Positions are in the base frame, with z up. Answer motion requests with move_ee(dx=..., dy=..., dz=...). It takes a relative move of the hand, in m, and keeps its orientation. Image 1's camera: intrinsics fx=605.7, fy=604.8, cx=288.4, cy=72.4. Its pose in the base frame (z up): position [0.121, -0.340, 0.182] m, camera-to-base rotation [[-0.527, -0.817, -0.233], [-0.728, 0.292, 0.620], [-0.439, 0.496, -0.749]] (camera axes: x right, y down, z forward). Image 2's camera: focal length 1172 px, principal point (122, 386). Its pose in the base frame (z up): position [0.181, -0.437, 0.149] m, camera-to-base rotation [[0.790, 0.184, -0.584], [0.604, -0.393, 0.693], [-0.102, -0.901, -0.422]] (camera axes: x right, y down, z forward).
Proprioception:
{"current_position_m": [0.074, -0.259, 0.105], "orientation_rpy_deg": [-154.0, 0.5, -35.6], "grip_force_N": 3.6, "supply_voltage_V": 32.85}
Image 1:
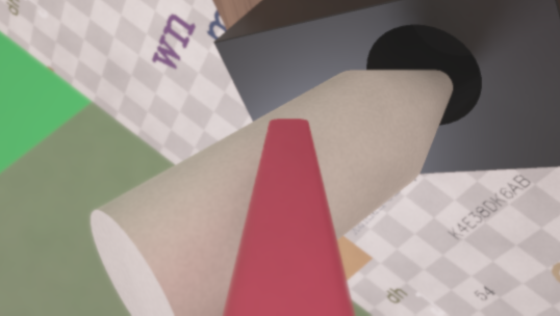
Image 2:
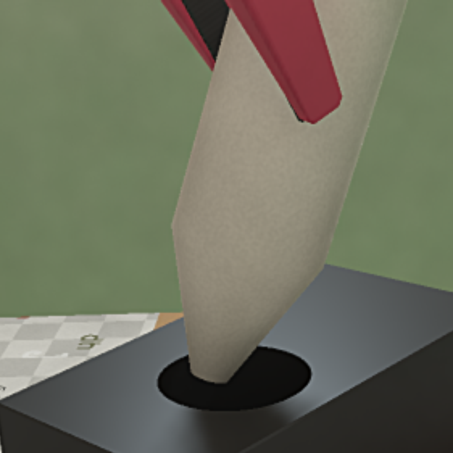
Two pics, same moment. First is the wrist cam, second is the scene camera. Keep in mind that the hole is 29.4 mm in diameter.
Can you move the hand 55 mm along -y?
move_ee(dx=0.000, dy=-0.055, dz=0.000)
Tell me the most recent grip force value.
3.6 N
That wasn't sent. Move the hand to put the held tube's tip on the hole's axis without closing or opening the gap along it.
move_ee(dx=0.003, dy=0.004, dz=0.000)
